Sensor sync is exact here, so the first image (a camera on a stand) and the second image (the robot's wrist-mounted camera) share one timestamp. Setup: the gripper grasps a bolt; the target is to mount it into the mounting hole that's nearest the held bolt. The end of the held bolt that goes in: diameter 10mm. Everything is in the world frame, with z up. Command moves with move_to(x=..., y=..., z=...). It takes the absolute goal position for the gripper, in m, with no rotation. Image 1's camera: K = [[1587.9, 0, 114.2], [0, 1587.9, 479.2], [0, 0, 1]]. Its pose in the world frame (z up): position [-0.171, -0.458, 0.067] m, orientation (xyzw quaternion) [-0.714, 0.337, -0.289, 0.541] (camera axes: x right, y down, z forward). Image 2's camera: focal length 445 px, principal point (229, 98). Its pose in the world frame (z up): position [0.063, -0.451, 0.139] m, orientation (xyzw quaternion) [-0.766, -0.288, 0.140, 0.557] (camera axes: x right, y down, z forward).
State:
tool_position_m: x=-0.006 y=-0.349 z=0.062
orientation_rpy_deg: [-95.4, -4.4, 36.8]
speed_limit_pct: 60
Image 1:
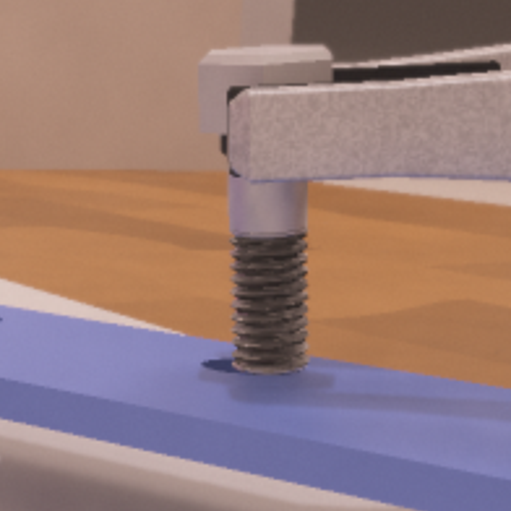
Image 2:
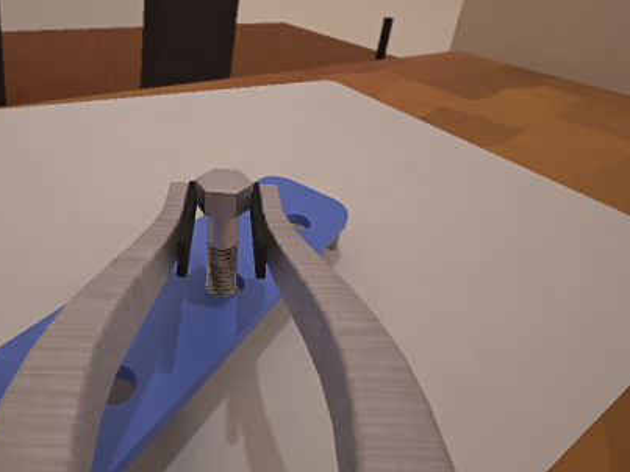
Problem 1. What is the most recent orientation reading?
[-95.4, -4.4, 36.8]
